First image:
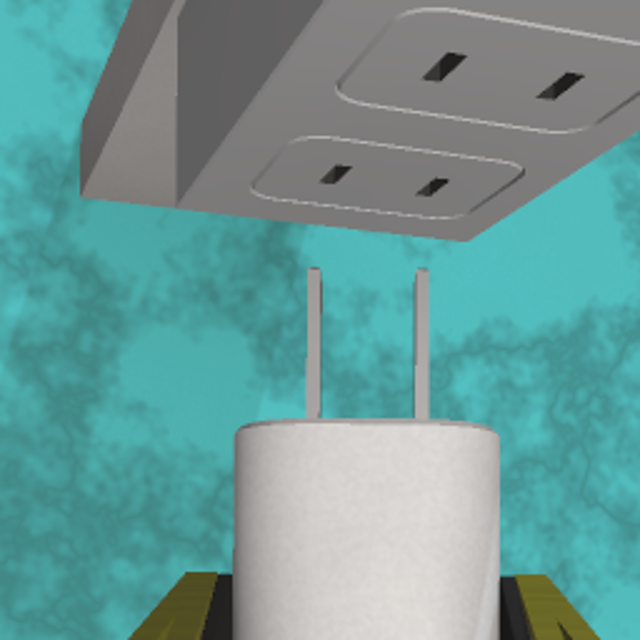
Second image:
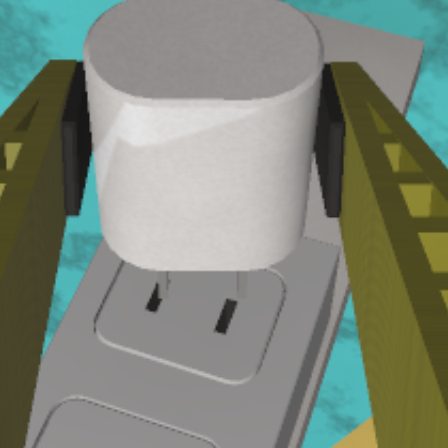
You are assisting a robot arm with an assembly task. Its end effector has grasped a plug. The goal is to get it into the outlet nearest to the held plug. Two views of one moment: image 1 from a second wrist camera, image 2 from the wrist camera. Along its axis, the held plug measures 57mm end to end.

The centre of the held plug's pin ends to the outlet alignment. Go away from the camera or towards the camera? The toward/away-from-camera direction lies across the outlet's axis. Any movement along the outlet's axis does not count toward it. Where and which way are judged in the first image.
away
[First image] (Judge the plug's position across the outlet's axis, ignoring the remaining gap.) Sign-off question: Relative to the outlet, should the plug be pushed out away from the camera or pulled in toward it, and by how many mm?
Out away from the camera, 3.2 mm
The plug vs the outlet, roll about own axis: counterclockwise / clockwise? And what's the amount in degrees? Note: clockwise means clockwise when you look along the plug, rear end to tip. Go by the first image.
20° counterclockwise
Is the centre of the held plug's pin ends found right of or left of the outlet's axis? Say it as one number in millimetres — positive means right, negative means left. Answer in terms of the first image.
-1.9
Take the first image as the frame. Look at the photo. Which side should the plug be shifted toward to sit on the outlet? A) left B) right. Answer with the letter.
B
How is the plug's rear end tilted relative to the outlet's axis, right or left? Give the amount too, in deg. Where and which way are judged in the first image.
0°
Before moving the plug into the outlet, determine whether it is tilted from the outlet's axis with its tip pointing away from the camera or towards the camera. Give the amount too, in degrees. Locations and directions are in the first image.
0°
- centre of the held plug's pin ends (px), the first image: (368, 273)
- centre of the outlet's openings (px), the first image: (384, 181)
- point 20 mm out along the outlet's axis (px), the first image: (383, 345)
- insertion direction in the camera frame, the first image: [0.00, -1.00, 0.04]
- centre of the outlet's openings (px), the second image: (191, 305)
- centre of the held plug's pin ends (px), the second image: (202, 283)
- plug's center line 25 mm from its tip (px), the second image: (203, 192)
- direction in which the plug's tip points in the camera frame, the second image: [-0.02, 0.68, 0.73]
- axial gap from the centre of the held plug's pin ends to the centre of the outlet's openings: 12.1 mm
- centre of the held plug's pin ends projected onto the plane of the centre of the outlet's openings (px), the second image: (202, 321)
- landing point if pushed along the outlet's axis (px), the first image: (368, 172)
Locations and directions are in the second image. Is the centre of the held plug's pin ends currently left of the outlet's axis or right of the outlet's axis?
right
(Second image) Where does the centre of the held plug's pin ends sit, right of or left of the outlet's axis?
right
